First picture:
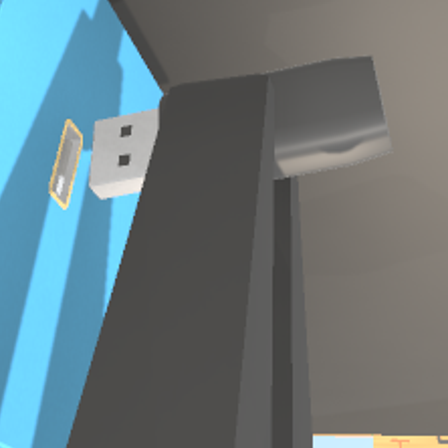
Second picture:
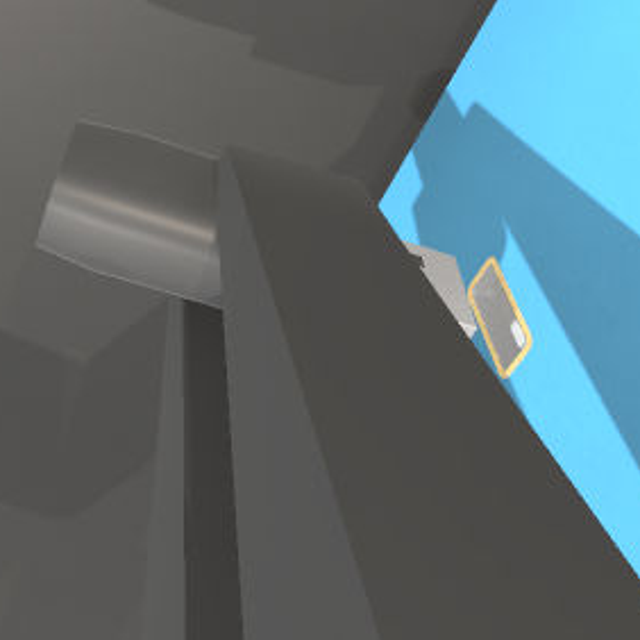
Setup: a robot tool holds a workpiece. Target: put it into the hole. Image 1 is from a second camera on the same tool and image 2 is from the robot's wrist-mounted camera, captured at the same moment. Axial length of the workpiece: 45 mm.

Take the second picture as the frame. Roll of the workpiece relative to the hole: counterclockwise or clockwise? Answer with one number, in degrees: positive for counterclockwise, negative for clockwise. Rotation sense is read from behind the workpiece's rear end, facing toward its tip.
1.5
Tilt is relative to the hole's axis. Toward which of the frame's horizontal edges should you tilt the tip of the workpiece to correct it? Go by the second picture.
Toward the top edge
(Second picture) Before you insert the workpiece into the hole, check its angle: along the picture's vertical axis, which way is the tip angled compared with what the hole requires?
Down
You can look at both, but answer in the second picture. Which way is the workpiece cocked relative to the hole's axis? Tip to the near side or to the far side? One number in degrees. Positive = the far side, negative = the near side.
-4.7
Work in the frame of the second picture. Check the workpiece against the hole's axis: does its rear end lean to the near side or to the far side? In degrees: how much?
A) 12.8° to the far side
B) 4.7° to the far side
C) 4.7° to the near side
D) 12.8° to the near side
B
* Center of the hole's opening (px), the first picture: (66, 163)
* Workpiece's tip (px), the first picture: (96, 159)
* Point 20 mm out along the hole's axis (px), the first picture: (185, 150)
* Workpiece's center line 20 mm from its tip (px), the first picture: (218, 135)
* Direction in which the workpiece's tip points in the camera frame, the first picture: [-0.96, 0.21, 0.16]
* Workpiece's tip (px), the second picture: (457, 305)
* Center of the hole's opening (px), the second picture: (497, 315)
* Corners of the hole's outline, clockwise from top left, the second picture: (491, 261), (528, 342), (504, 373), (470, 291)
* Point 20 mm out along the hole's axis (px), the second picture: (335, 276)
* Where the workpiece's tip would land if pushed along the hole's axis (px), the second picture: (497, 314)
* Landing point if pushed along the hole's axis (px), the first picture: (66, 162)
